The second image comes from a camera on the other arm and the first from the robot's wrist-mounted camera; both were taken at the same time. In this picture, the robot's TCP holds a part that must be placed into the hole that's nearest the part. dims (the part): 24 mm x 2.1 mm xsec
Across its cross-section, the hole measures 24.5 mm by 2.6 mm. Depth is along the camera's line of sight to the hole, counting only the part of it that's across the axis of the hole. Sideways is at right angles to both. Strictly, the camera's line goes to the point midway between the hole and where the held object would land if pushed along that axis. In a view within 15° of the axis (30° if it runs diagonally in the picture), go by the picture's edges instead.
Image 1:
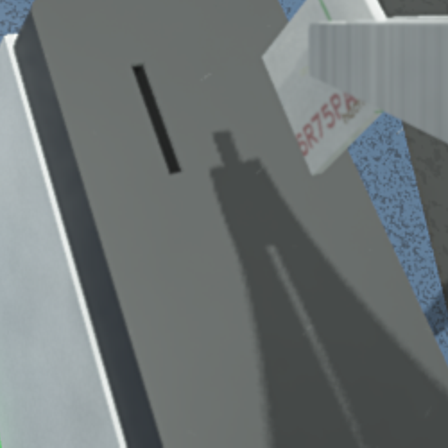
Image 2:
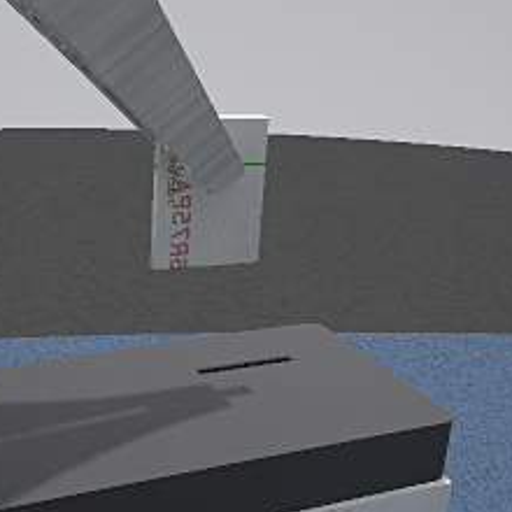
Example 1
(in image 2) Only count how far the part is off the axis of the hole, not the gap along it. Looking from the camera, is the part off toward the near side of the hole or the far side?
Near side
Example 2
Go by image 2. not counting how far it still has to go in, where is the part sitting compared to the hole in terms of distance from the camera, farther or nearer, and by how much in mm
nearer, 16.1 mm
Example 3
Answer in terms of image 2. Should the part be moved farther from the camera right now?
Yes
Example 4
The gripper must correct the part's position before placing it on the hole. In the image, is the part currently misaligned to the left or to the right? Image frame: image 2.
To the left
